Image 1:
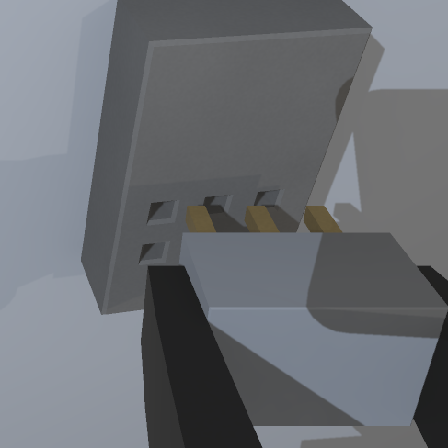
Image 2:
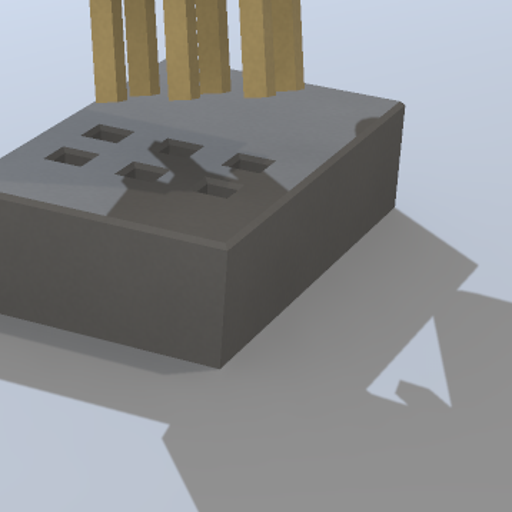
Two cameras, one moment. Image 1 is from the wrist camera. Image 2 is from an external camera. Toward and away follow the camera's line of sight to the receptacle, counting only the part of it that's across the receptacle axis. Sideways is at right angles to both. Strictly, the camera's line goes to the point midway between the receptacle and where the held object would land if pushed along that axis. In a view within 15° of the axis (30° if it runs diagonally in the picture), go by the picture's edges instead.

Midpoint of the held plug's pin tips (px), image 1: (250, 238)
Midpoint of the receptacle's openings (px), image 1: (210, 227)
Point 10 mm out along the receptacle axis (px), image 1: (228, 260)
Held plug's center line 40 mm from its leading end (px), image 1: (314, 369)
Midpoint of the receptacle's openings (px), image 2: (160, 159)
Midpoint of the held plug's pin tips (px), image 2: (200, 95)
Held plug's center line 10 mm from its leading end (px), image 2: (196, 29)
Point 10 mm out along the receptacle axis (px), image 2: (163, 96)
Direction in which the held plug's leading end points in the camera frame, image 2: [0.06, 0.98, 0.18]
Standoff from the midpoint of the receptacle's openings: 9.4 mm
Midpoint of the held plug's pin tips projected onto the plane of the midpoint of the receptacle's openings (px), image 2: (197, 154)
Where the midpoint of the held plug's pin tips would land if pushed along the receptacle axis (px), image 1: (231, 208)
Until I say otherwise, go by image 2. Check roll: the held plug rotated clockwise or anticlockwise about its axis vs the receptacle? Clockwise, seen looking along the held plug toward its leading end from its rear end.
Anticlockwise
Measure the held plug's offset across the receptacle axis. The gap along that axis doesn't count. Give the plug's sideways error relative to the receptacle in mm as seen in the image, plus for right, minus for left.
+5.5 mm
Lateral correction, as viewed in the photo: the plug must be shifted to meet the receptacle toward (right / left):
Left
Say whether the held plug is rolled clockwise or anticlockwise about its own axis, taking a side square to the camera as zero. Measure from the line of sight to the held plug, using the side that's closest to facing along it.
Clockwise
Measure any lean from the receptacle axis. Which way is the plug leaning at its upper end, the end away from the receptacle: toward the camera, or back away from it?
Back away from it
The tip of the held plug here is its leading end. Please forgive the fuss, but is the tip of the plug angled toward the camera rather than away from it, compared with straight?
Yes
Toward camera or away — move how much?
3.1 mm toward the camera.
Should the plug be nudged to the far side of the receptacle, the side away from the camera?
No
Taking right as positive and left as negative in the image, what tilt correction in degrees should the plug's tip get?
-6.3°
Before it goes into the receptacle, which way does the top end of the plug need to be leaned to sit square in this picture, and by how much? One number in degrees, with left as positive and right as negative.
-6.3°
